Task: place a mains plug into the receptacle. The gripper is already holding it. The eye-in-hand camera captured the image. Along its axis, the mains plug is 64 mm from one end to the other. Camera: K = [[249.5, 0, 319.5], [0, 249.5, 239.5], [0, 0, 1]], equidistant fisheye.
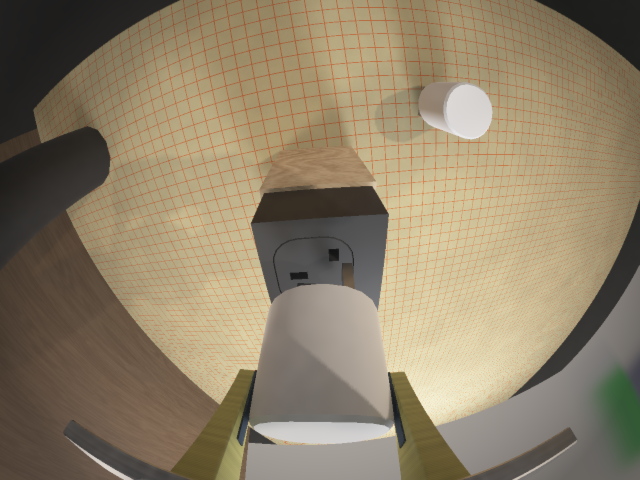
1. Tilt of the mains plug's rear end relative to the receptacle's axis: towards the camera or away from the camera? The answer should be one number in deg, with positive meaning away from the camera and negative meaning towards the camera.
1.8

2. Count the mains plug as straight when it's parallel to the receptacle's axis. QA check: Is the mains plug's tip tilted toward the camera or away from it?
The tip is tilted 1.8° toward the camera.

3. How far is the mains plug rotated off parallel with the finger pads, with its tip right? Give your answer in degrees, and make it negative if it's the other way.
0.0

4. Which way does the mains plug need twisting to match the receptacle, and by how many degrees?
Counterclockwise, 4.0°

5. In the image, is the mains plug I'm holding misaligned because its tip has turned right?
Yes

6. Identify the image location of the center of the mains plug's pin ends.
[323, 286]

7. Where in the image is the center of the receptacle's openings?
[314, 274]

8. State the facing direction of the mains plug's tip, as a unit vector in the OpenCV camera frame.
[0.02, -0.57, 0.82]

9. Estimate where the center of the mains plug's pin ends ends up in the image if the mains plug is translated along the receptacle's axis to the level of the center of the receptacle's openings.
[322, 273]
